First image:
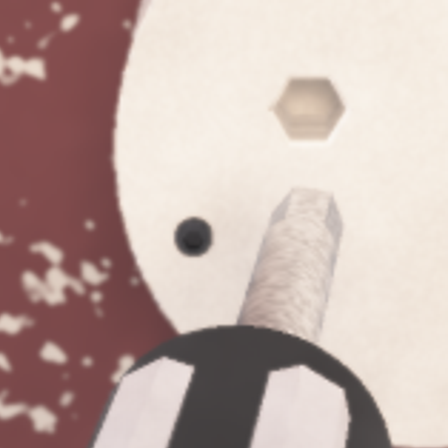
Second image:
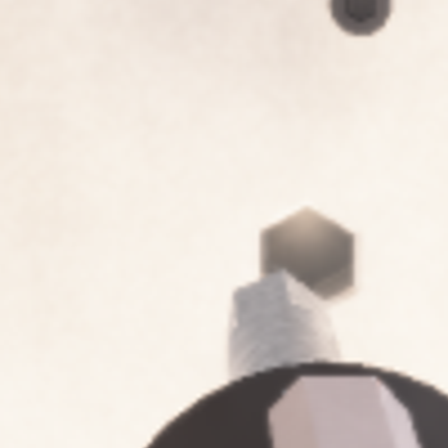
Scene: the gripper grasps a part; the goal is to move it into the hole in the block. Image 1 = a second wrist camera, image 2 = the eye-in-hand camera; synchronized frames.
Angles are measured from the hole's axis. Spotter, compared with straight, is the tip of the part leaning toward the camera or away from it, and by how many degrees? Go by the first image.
Away from the camera, 3.4°
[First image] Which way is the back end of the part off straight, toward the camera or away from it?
Toward the camera, by 3.4°.
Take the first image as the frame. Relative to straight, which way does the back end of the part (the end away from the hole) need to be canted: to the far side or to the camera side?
Far side
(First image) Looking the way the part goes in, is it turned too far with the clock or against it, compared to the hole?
With it
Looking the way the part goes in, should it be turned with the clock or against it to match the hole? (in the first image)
Against it
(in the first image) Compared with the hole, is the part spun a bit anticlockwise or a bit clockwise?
clockwise
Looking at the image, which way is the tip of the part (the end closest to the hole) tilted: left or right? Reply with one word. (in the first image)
right
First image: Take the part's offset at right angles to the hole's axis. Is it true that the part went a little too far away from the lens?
Yes
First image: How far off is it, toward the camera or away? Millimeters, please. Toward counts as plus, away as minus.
-2 mm
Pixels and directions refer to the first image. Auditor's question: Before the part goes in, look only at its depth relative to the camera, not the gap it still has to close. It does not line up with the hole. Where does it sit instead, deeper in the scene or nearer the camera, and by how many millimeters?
Deeper in the scene, 2 mm
